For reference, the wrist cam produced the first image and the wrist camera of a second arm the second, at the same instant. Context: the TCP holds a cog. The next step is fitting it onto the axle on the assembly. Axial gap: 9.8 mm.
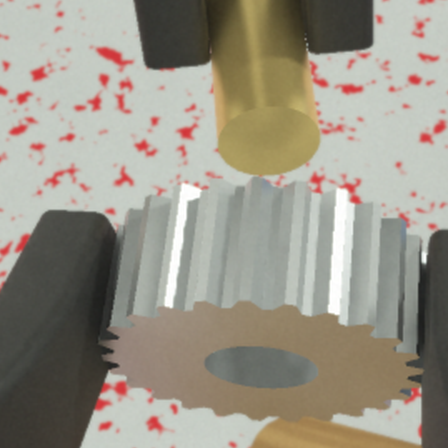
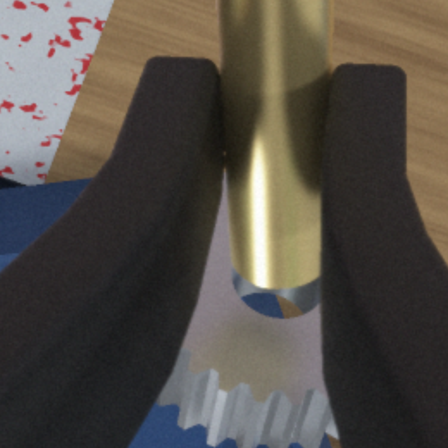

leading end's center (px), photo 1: (272, 254)
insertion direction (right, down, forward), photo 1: [-0.11, -0.74, 0.66]
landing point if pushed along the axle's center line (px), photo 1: (264, 181)

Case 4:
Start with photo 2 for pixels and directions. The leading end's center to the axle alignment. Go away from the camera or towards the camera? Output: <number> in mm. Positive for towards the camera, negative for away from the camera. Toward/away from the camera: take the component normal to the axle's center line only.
6.2
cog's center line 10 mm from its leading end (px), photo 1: (263, 346)
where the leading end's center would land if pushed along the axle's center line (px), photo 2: (278, 211)
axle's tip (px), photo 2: (280, 251)
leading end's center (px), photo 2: (279, 275)
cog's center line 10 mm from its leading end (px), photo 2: (267, 322)
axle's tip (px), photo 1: (269, 142)
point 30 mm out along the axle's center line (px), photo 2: (285, 436)

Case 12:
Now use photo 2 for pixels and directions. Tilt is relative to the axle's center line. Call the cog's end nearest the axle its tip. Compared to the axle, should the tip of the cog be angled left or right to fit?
Left.

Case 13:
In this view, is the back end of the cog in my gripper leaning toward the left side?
Yes
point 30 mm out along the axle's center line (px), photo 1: (298, 394)

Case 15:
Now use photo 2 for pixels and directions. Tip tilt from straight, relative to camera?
12° toward the camera.

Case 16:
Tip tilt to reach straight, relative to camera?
12° away from the camera.

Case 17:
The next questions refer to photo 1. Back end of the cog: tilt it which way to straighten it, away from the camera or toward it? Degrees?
Toward the camera, 10°

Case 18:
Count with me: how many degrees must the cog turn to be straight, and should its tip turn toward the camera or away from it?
10 degrees, away from the camera.
